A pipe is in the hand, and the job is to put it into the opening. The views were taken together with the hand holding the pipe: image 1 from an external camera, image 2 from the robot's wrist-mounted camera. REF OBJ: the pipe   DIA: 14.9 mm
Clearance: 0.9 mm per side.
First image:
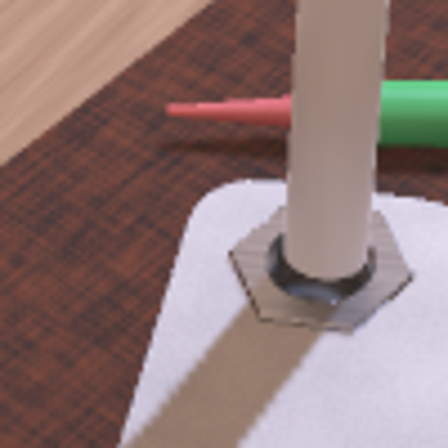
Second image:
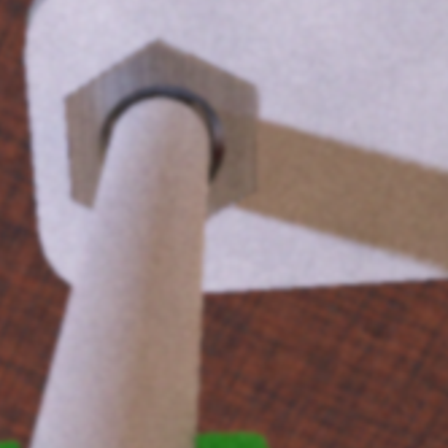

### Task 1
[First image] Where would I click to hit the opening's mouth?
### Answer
(320, 261)
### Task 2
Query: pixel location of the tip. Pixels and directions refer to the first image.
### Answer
(325, 250)
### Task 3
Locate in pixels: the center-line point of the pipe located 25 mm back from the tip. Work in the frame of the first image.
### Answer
(333, 139)
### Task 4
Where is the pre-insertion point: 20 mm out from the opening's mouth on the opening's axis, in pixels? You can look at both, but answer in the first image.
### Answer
(319, 179)
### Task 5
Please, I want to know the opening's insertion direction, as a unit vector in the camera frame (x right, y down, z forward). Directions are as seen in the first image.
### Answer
[0.05, 0.80, 0.60]
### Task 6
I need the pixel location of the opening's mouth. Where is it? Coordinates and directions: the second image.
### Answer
(161, 146)
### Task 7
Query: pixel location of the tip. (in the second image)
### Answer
(160, 146)
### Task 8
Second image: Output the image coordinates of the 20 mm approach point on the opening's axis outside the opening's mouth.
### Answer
(169, 192)
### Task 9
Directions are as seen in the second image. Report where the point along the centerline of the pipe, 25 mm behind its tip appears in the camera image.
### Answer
(152, 198)
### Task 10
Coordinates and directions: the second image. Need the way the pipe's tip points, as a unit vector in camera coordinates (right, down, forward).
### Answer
[0.07, -0.37, 0.93]
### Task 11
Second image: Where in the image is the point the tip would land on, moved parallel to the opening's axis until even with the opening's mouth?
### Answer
(159, 141)
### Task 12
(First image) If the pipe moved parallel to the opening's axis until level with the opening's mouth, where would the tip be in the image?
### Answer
(325, 260)
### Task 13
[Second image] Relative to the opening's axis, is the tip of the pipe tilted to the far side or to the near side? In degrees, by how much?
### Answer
3.5° to the far side
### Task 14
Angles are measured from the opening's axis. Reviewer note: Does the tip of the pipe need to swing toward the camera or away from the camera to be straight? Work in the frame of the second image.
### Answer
The tip needs to swing 3.5° toward the camera.
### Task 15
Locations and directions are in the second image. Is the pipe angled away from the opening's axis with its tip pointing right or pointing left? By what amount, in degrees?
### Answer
5.0° right
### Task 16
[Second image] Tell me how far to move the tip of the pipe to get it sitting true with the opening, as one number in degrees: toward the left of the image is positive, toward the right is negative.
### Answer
5.0°
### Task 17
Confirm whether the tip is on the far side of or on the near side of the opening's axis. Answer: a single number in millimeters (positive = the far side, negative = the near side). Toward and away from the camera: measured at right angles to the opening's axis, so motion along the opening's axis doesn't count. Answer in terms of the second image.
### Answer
-1
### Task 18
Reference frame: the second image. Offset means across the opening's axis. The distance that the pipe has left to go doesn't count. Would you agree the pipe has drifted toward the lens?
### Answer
Yes
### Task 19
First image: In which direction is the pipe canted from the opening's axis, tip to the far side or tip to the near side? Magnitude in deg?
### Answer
4.7° to the near side
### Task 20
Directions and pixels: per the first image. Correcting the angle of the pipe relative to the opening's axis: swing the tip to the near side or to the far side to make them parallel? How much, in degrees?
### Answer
4.7° to the far side
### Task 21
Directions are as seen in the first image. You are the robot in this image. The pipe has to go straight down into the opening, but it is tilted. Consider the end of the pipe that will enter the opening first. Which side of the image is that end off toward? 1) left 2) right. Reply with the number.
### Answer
1
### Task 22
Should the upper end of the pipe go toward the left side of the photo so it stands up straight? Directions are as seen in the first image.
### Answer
Yes
